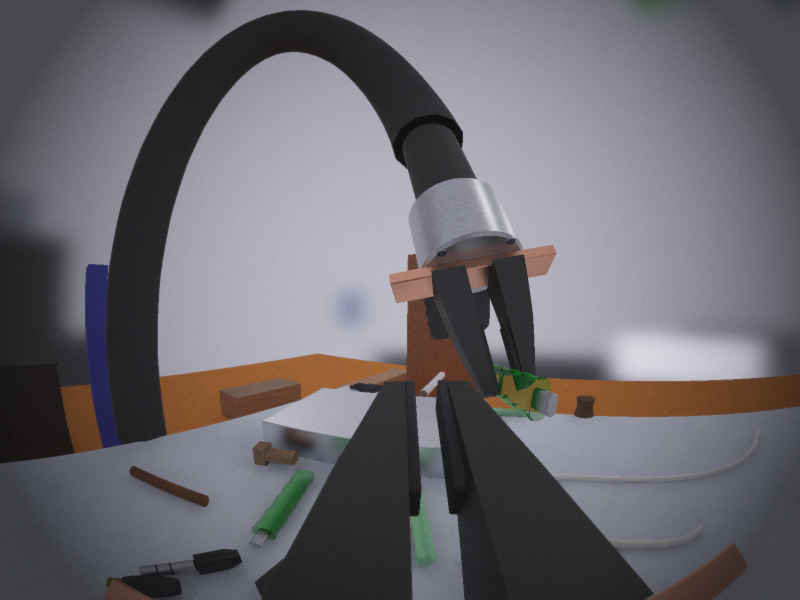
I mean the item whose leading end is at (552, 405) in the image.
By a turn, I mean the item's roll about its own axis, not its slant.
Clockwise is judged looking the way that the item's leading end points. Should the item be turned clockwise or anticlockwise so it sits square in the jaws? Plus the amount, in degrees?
19.4 degrees clockwise

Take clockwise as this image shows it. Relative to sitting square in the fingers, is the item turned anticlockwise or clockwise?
clockwise

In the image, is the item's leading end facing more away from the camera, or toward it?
toward

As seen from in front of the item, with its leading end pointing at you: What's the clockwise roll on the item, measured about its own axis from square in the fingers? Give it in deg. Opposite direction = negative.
19.4

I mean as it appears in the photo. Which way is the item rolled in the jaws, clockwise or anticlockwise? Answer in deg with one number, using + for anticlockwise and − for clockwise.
-19.4
